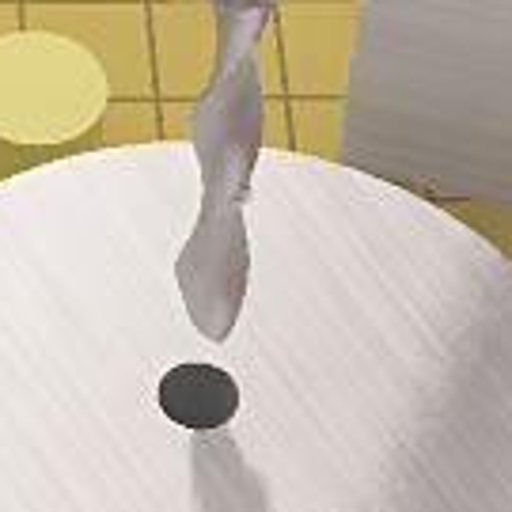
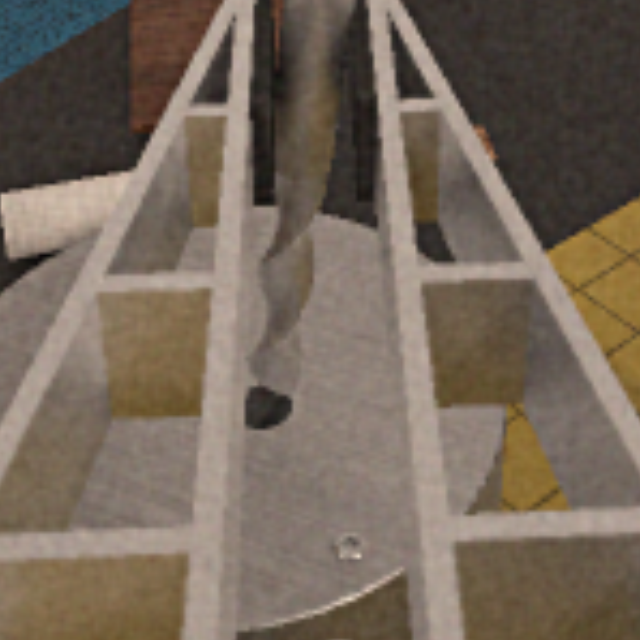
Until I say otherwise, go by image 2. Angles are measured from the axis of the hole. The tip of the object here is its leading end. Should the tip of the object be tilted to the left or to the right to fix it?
The tip should be tilted to the right.
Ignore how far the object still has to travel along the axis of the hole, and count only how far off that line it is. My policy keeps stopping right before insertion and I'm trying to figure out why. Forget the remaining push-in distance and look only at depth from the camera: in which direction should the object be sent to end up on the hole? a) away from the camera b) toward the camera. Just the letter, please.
a
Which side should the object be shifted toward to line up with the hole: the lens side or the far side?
the far side
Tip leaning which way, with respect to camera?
Away from the camera.
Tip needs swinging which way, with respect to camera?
Toward the camera.
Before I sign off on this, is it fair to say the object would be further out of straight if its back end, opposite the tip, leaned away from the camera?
No
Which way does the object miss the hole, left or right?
right
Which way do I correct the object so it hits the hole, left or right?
left
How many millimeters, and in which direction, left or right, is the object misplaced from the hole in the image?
2 mm, right
